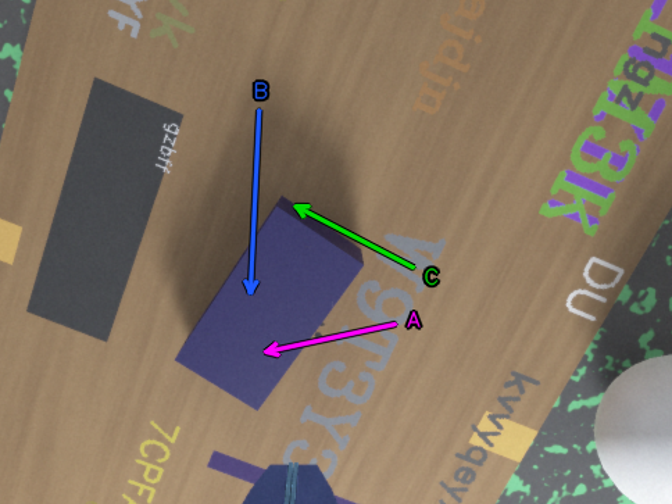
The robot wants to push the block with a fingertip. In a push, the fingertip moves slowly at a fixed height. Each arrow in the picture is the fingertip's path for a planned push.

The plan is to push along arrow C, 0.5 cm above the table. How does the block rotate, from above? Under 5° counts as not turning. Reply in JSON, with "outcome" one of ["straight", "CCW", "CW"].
{"outcome": "CCW"}
